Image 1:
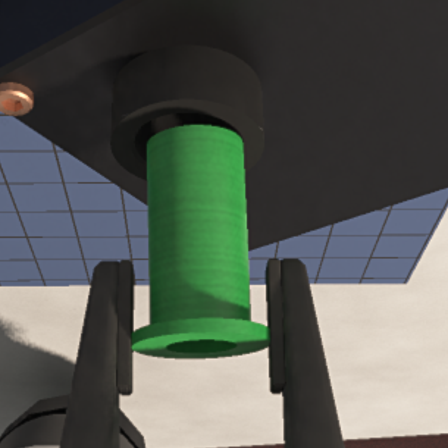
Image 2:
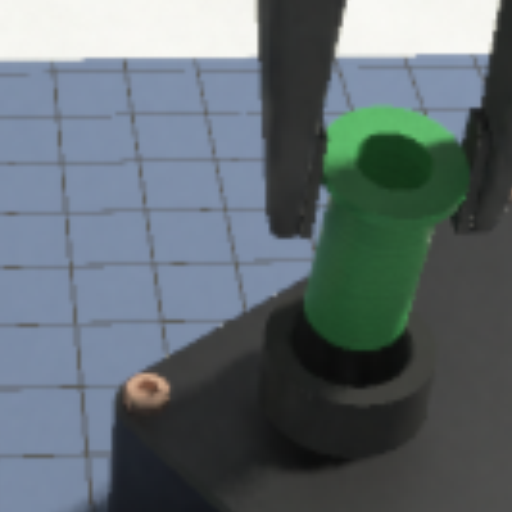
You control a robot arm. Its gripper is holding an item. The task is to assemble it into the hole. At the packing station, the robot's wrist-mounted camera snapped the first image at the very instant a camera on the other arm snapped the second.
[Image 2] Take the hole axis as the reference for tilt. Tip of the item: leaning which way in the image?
Left

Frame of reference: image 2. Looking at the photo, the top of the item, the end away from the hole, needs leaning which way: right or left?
left

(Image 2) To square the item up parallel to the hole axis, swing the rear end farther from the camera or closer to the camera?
farther

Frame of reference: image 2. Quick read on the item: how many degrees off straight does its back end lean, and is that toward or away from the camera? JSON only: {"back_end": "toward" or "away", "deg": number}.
{"back_end": "toward", "deg": 9}

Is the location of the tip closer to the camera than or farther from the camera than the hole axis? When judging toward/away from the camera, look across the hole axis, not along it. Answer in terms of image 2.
farther

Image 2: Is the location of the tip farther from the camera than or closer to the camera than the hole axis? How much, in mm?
farther, 4 mm

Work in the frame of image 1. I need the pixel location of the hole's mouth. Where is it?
(187, 147)

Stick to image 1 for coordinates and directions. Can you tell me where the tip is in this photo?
(194, 146)

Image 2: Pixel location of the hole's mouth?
(350, 342)

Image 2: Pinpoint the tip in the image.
(355, 308)

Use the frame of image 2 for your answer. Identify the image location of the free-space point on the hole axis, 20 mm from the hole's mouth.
(366, 238)

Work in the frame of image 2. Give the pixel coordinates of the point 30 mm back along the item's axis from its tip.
(391, 173)

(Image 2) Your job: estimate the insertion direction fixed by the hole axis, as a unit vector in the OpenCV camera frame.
[-0.05, 0.84, 0.55]

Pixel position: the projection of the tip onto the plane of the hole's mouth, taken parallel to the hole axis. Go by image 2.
(353, 322)

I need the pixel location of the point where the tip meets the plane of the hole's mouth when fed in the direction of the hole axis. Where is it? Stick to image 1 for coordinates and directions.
(194, 132)
